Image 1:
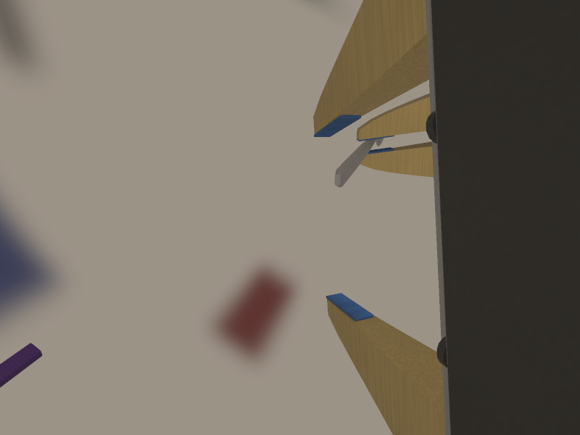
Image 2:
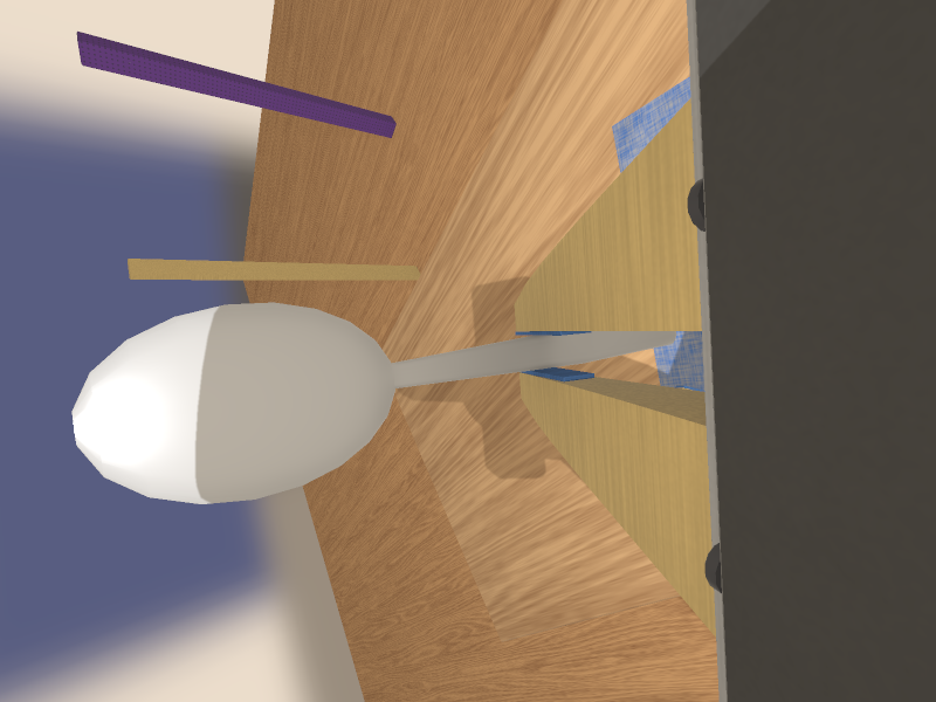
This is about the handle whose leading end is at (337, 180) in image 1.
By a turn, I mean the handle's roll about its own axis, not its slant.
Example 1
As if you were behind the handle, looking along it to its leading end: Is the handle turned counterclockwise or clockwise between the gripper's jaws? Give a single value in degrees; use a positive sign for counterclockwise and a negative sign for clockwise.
8
